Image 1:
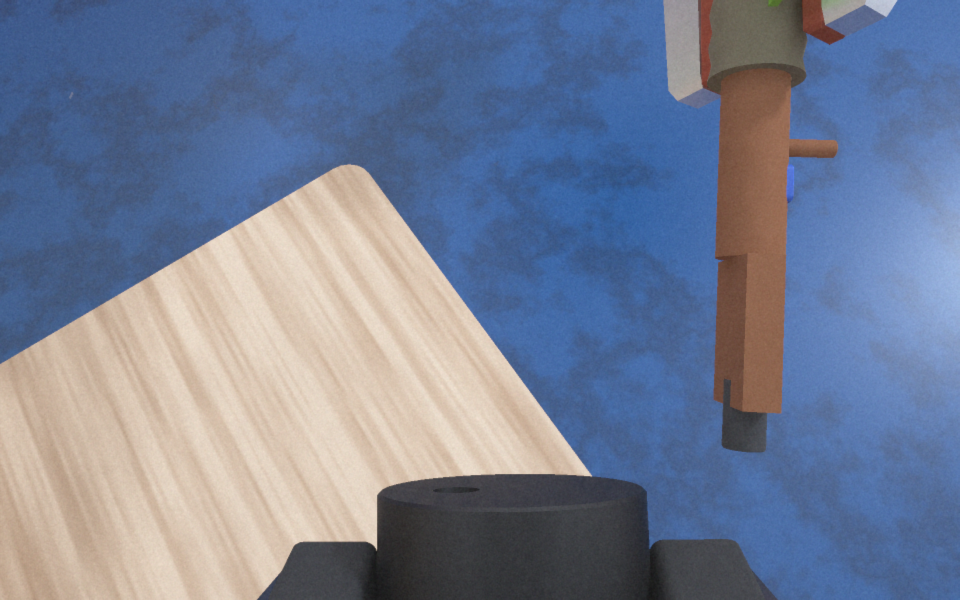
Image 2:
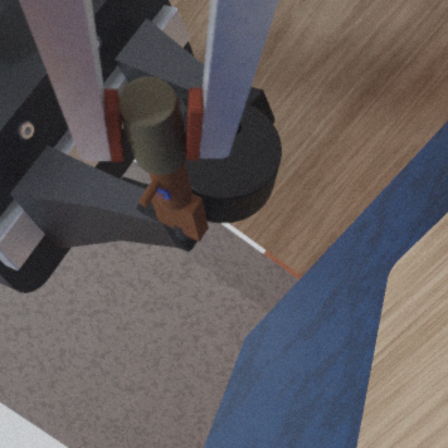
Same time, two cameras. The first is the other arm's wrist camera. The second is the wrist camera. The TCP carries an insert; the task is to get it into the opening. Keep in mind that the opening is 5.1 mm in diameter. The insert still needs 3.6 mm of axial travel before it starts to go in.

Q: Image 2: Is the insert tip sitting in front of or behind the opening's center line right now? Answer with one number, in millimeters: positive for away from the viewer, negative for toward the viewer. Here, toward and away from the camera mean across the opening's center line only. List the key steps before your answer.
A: Image 2: tip at [185, 232], opening at [231, 127]
Image 1: tip at [743, 448], opening at [456, 490]
Let g be the gap along the axis, d the offset away from image 2's camera, and s the offset to the right in image 2
s ≈ -8.8 mm
In image 2 it looks -26.6 mm out along the axis: 0.49 g + 0.87 d + 0.03 s = -26.6
In image 1 it looks 3.8 mm out along the axis: 0.99 g - 0.04 d + 0.12 s = 3.8
Solving: g = 3.6 mm, d = -32.3 mm
Answer: -32.3
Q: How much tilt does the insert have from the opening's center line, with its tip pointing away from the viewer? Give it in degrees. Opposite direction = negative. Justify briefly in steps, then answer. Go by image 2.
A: Tip at [185, 232]
50 mm back along its center line: [156, 133]
If it were straight, that would be at [191, 131]
The difference has a component of 4.4 px toward the viewer
At about 4.68 px/mm, that's 4.4 / 4.68 = 0.9 mm
Its rear end leans asin(0.9 / 50) = 1° that way, so its tip points away from the viewer
Answer: 1
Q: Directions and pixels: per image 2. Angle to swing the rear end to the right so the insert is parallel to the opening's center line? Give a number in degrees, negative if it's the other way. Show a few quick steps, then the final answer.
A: Tip at [185, 232]
50 mm back along its center line: [156, 133]
If it were straight, that would be at [191, 131]
The difference has a component of 34.3 px to the left
At about 5.34 px/mm, that's 34.3 / 5.34 = 6.4 mm
Its rear end leans asin(6.4 / 50) = 7° that way, so its tip points to the right
Answer: 7
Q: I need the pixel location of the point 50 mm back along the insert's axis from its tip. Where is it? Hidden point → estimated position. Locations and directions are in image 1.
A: [757, 24]
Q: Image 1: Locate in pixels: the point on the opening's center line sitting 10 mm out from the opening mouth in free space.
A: [455, 397]
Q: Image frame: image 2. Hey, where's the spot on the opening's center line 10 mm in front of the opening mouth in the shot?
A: [234, 107]
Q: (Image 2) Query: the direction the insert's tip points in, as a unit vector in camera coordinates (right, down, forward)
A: [0.05, 0.39, 0.92]
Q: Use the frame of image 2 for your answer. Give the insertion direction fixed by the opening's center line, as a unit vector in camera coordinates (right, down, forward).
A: [-0.08, 0.40, 0.91]
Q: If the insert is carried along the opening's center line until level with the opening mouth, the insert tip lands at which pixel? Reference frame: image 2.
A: [185, 237]
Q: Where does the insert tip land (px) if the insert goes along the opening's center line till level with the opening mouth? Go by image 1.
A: [745, 480]
